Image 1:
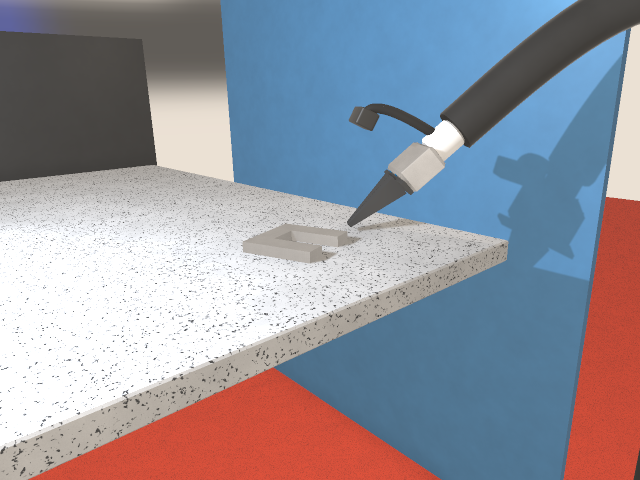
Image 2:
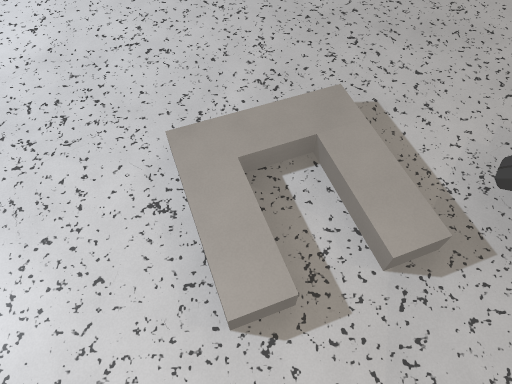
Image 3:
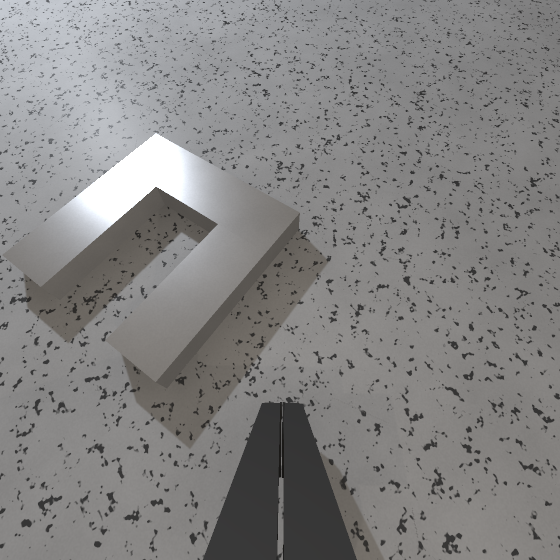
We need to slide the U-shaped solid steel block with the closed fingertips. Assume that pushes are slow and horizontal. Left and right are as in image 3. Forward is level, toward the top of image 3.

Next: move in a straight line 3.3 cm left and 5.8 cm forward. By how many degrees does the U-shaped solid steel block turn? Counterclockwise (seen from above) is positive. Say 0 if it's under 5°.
0

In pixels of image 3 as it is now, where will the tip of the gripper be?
[210, 274]
